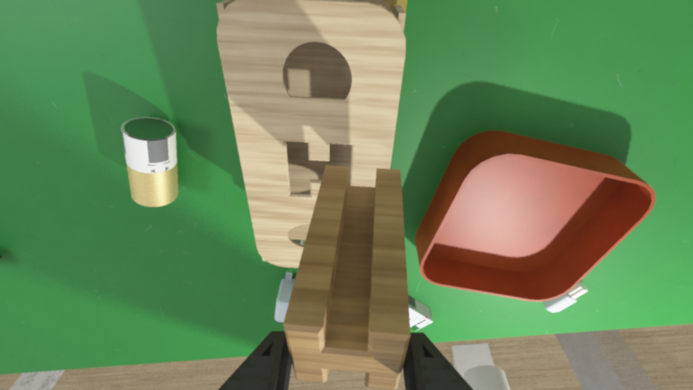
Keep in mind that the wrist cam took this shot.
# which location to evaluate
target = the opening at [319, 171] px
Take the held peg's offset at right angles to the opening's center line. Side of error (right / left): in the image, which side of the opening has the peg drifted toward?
Right

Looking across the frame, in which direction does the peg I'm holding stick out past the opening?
To the right.

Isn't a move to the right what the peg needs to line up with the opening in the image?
No

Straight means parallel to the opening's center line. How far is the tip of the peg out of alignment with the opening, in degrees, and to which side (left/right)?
3 degrees, right

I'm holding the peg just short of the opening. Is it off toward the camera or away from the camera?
It's off toward the camera.

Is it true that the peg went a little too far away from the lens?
No

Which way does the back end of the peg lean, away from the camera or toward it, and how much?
Away from the camera, 2 degrees.

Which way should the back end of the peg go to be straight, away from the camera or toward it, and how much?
Toward the camera, 2 degrees.
